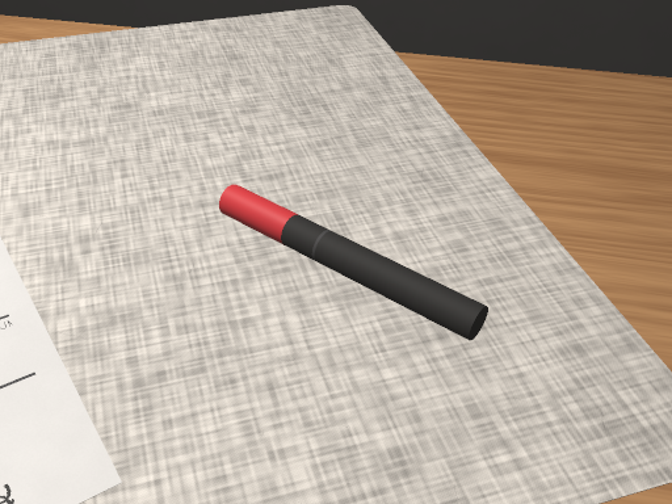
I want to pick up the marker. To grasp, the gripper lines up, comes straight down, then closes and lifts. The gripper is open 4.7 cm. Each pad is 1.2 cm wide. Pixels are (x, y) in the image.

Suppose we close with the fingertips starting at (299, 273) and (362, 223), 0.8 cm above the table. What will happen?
It's held firmly, and lifts cleanly.
